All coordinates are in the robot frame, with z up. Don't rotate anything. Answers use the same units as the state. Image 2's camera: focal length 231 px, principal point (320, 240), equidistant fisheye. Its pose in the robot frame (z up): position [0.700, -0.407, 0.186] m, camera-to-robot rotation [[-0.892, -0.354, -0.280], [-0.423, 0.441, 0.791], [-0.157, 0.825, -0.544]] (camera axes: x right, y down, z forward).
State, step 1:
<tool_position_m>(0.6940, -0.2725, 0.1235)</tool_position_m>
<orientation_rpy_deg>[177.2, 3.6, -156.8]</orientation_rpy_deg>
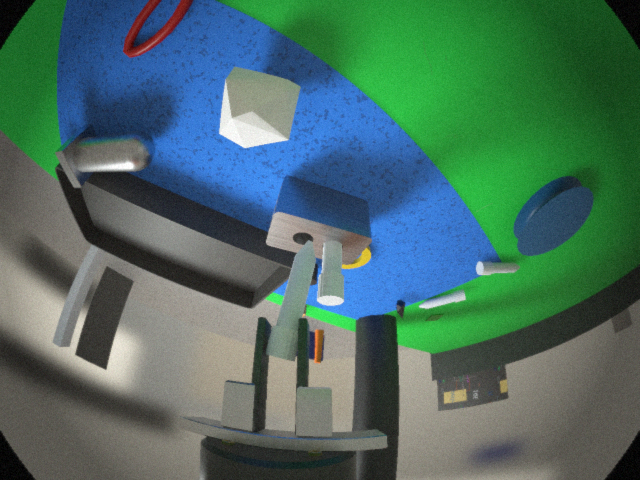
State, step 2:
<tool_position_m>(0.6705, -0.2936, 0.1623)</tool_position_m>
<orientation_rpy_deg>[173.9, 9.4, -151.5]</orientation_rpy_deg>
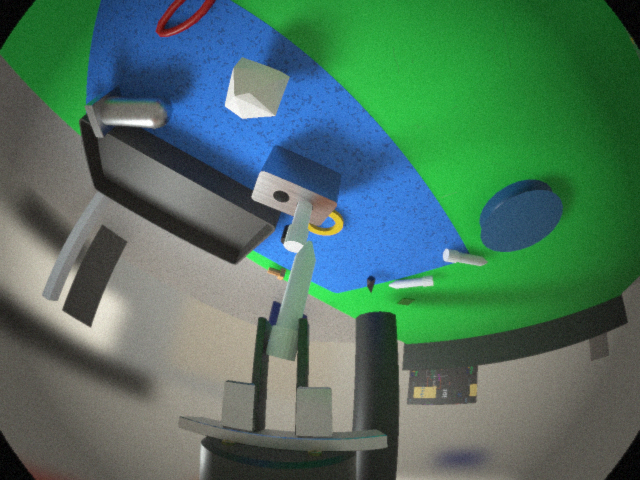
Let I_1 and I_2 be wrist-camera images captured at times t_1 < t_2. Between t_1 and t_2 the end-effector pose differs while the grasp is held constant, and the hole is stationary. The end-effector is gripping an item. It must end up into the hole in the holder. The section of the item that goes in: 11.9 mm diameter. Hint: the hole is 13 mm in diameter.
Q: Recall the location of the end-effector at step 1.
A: (0.6940, -0.2725, 0.1235)
